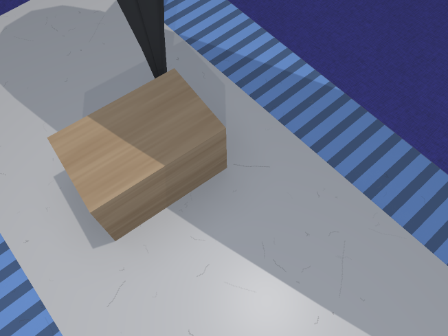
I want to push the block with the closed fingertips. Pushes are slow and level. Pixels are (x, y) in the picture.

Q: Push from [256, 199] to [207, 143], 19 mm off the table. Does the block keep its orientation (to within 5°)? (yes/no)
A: no
